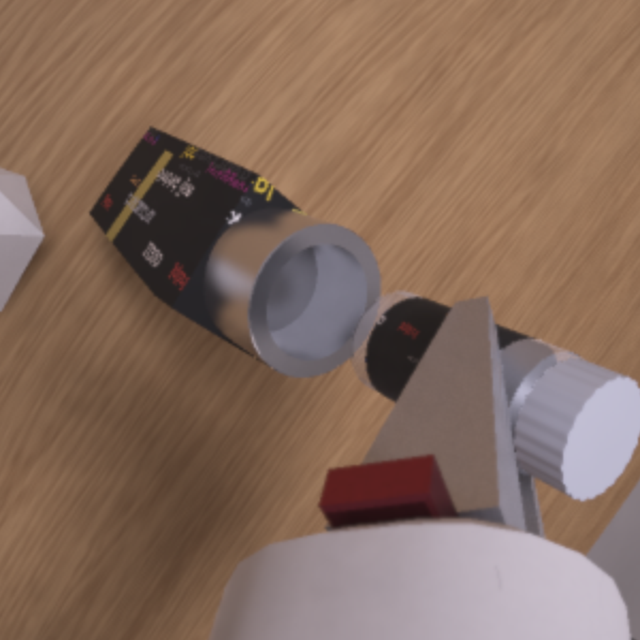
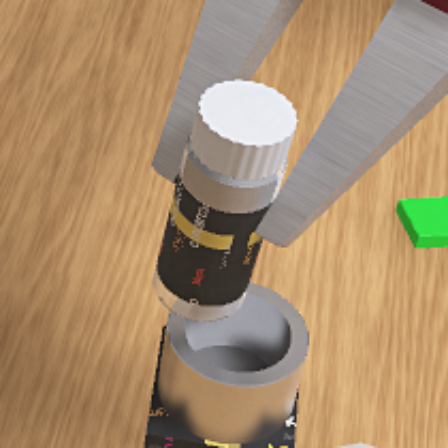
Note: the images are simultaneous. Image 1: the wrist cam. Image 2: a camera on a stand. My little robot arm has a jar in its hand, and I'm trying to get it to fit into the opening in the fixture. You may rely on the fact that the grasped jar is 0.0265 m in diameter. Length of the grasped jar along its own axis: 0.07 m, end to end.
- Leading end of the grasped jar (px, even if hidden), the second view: (197, 291)
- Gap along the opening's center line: 15.9 mm
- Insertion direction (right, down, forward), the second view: [0.01, 0.70, 0.72]
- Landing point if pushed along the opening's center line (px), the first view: (354, 322)
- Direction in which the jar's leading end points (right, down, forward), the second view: [-0.06, 0.68, 0.73]
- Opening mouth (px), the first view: (319, 303)
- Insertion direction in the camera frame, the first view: [-0.71, -0.32, 0.63]
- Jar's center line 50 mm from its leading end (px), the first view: (531, 405)

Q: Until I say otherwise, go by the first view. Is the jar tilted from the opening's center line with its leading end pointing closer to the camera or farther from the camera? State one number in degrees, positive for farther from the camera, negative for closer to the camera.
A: 4

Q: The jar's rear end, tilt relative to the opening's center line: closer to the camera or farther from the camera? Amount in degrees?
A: Closer, 4°
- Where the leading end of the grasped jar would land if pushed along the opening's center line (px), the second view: (191, 326)
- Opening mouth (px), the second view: (237, 331)
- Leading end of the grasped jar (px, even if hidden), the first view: (389, 339)
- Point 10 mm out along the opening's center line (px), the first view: (340, 313)

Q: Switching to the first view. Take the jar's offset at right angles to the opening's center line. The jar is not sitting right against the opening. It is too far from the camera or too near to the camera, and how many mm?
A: Too far from the camera, by 13.7 mm.

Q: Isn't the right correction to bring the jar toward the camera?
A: Yes
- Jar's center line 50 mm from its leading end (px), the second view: (232, 167)
